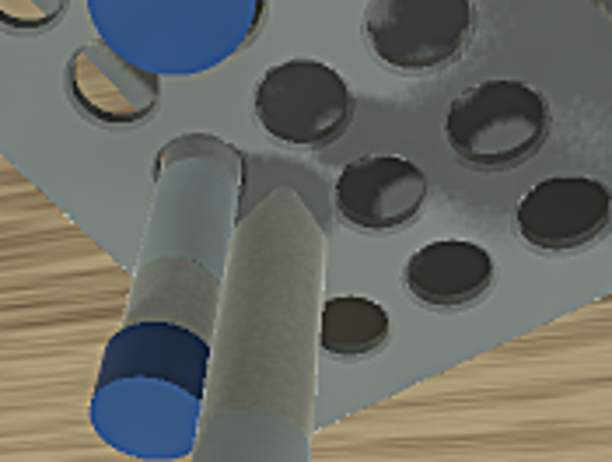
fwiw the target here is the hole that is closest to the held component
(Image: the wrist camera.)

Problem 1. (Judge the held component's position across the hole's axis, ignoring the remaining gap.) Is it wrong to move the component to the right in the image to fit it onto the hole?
No
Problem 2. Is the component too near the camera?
No
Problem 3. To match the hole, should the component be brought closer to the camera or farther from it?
Closer
